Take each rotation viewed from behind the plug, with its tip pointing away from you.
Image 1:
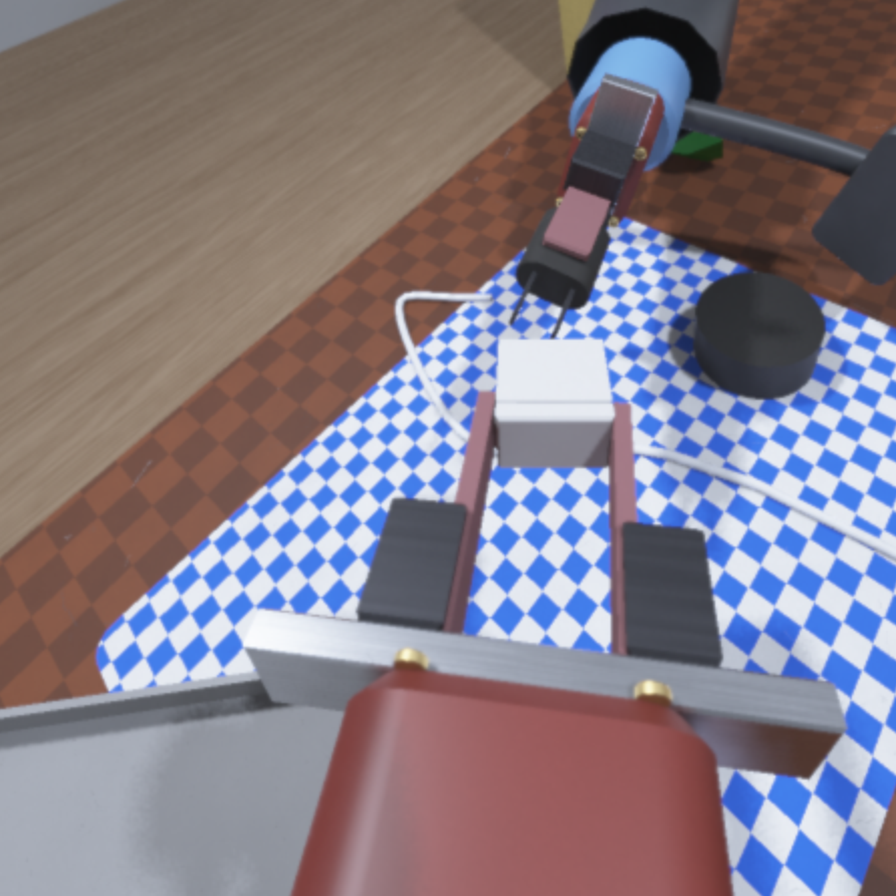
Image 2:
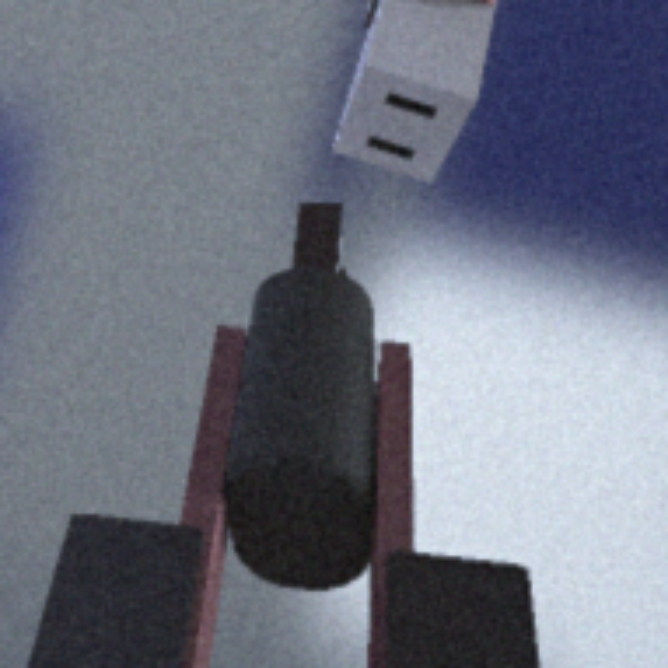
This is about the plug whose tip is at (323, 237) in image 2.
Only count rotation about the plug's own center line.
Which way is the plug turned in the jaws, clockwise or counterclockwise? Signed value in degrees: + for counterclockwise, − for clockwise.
5
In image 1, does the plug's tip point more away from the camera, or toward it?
toward
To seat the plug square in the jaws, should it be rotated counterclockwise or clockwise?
clockwise
